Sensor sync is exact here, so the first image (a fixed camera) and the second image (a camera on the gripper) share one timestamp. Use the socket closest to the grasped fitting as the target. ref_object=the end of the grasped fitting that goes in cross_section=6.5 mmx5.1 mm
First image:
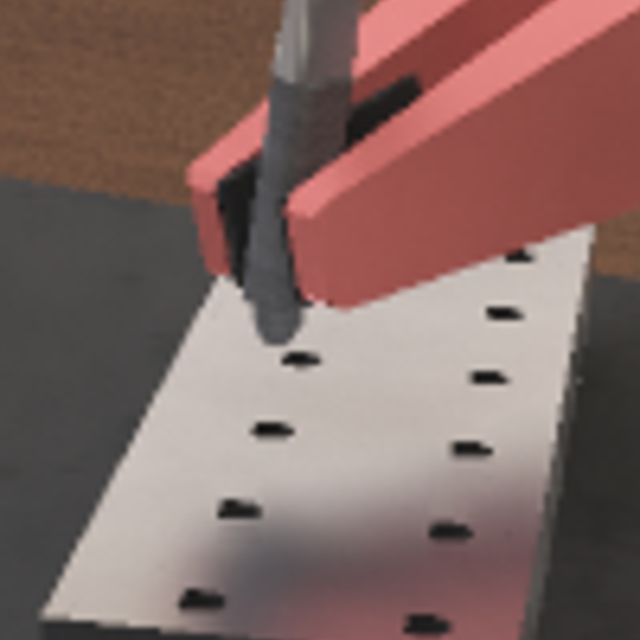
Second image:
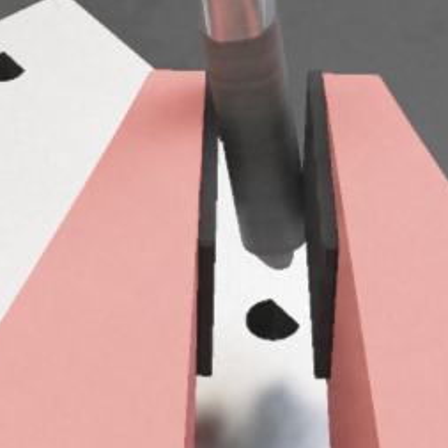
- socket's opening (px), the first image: (268, 429)
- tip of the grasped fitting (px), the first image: (274, 340)
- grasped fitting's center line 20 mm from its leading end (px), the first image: (295, 195)
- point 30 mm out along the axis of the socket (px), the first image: (282, 206)
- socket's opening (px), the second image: (273, 319)
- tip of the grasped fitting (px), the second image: (280, 258)
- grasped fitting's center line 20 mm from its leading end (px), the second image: (257, 127)
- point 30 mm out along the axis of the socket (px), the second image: (268, 132)
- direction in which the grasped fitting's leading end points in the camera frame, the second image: [0.15, 0.70, 0.70]
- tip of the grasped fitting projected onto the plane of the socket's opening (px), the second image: (281, 326)
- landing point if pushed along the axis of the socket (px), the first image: (269, 426)
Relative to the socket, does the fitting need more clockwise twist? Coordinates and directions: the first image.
No.
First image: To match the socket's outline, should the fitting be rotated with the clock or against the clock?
against
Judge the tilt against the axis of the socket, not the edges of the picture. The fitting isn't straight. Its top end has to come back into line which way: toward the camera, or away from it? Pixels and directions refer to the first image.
away
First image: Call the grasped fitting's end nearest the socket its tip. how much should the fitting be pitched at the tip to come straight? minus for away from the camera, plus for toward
+4°
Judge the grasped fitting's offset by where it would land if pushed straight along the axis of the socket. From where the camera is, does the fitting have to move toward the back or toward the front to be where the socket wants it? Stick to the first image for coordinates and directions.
front
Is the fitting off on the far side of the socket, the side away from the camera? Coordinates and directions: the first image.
Yes
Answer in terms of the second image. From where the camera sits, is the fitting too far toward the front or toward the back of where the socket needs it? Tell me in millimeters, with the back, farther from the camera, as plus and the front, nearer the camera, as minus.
-1.1 mm
